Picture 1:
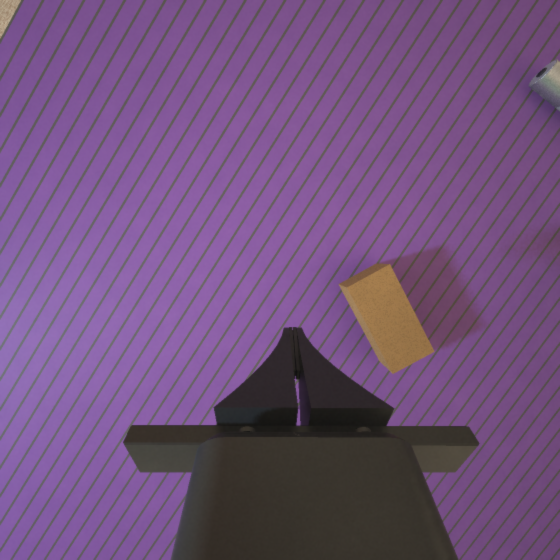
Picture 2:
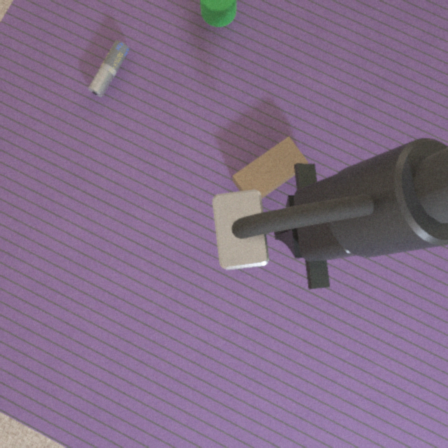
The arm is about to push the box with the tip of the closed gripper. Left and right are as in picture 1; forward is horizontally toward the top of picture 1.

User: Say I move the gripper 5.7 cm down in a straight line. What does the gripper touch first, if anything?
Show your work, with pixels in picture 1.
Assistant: Path of the gripper's tip: [292, 331] to [287, 309]
Height above the table: 8.2 cm to 2.6 cm
Nothing is in the way.
Answer: Nothing
